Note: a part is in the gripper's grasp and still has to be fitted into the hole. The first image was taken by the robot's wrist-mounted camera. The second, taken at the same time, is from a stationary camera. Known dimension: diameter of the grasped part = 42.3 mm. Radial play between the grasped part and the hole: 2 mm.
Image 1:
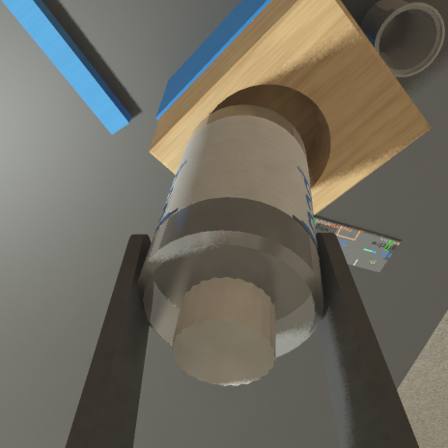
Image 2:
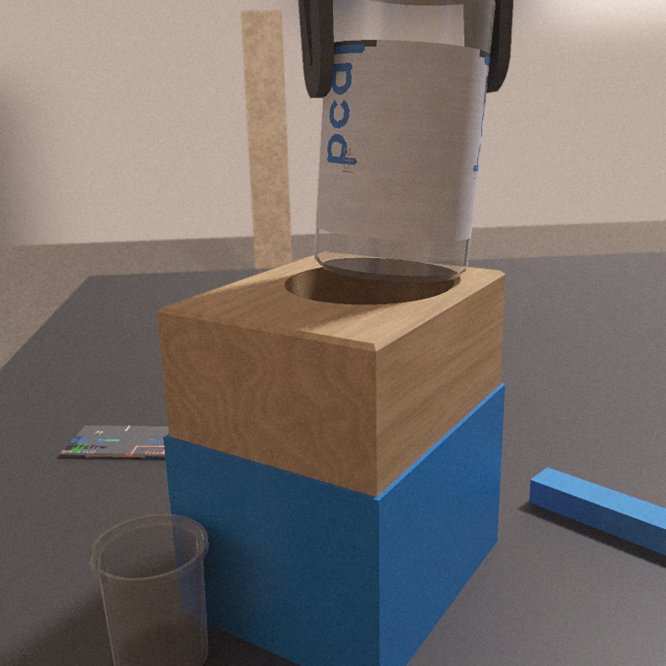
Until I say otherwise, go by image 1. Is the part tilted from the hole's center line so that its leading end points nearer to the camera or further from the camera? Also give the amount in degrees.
nearer, 1°
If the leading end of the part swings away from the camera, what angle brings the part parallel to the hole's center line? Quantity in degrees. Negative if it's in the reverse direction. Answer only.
1
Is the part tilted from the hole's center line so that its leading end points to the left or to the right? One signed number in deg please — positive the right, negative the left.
6
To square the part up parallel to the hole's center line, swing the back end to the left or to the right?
right
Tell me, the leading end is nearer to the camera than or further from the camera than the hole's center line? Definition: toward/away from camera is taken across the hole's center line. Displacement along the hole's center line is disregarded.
further
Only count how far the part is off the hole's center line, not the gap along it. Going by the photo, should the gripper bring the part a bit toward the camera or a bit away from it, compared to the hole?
A bit toward the camera, 1.4 mm.
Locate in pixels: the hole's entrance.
(264, 152)
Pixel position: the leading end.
(245, 162)
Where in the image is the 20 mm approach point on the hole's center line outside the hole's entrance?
(269, 178)
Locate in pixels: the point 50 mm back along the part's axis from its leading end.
(234, 251)
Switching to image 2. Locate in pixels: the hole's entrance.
(368, 281)
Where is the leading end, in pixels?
(389, 269)
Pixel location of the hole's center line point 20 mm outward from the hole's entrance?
(368, 208)
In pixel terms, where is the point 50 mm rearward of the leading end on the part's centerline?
(405, 80)
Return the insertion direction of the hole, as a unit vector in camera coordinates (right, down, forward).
[0.02, 0.95, 0.31]
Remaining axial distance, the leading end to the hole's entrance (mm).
2.4 mm
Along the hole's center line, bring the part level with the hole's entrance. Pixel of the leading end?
(389, 277)
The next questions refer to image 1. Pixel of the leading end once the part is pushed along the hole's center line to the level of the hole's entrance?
(244, 159)
